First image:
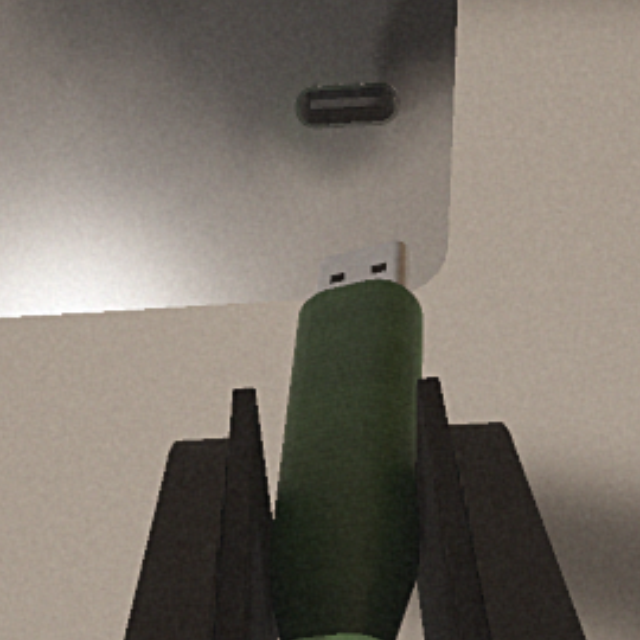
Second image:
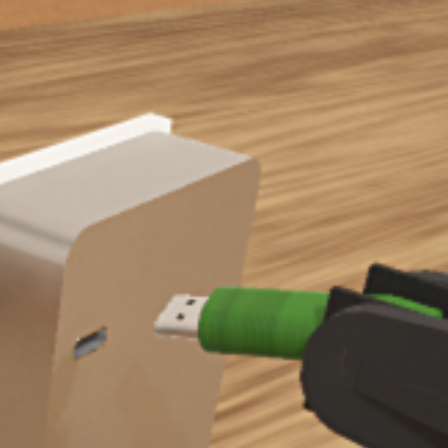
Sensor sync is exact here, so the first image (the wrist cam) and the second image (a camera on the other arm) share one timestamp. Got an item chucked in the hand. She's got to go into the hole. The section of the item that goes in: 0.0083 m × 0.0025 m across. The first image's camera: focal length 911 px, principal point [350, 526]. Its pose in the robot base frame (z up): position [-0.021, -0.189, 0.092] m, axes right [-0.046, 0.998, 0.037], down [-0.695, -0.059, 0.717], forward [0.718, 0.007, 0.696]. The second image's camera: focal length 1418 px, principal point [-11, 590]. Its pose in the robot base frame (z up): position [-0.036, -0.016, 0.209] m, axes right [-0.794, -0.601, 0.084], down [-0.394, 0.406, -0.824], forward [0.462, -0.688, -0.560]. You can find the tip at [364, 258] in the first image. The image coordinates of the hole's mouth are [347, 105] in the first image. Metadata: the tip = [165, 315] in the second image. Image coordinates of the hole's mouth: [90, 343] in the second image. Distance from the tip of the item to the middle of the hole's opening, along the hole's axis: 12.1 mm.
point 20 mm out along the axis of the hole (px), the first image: [359, 203]
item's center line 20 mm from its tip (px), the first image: [351, 436]
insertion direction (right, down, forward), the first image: [-0.05, -0.69, 0.72]
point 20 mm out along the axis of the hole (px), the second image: [205, 387]
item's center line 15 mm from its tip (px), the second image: [265, 322]
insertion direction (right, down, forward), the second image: [-0.79, -0.39, 0.46]
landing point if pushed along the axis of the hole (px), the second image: [95, 290]
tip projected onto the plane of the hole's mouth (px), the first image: [357, 197]
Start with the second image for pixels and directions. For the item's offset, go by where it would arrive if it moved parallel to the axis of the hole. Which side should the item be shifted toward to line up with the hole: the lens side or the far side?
the far side
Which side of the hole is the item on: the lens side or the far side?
the lens side
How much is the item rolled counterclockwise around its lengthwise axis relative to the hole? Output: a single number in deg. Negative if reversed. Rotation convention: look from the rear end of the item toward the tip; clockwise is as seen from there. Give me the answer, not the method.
17
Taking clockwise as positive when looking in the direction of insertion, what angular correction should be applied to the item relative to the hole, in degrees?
17°
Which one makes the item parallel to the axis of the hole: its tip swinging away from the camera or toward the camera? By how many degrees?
0°
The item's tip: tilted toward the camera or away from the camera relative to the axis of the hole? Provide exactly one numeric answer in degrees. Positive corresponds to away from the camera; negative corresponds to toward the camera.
0
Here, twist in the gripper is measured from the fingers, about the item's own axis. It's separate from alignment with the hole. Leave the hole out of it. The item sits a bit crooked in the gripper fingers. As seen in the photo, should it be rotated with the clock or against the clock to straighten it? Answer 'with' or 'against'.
with
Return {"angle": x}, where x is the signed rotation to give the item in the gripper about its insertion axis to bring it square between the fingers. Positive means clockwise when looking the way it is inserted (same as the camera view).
{"angle": 18}
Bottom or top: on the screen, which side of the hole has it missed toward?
top
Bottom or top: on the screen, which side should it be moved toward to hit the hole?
bottom
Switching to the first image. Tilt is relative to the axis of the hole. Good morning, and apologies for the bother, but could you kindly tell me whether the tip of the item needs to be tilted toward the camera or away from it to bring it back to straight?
Away
